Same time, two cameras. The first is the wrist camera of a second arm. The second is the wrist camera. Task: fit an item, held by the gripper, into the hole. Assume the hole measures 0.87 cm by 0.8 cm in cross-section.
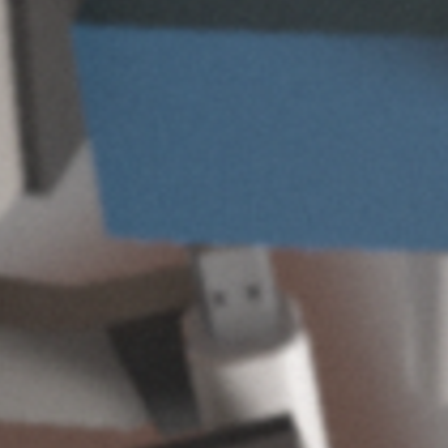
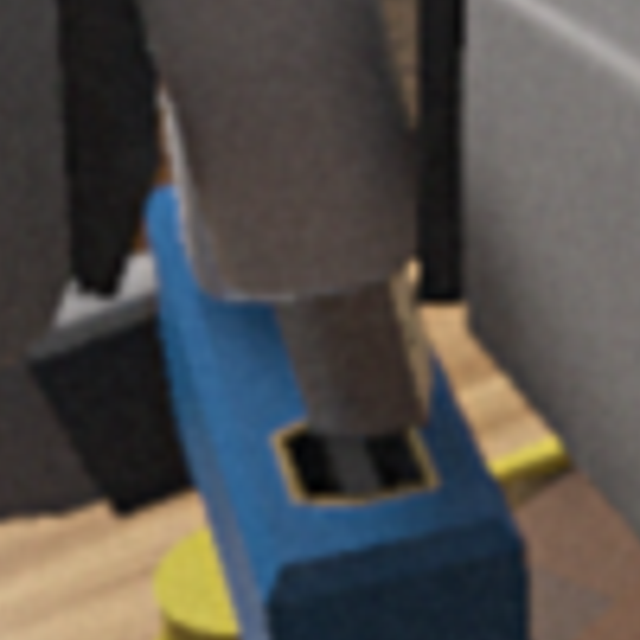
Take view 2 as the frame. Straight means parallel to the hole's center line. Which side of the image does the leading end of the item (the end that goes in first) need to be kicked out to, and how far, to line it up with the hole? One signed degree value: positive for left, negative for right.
8°

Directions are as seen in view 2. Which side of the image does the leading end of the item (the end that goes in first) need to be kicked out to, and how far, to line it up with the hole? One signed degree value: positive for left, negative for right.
8°

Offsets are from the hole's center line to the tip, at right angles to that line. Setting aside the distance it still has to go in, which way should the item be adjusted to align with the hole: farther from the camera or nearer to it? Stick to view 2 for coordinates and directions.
Farther

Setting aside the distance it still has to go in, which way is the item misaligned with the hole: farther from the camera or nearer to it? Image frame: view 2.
Nearer

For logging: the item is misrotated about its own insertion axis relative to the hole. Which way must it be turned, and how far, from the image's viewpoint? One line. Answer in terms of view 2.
counterclockwise 16 degrees

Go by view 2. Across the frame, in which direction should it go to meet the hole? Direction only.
left

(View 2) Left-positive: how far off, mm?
-1.7 mm

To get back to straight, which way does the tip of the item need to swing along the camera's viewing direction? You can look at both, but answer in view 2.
Away from the camera

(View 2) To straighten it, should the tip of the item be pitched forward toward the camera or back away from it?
The tip should be pitched back away from the camera.
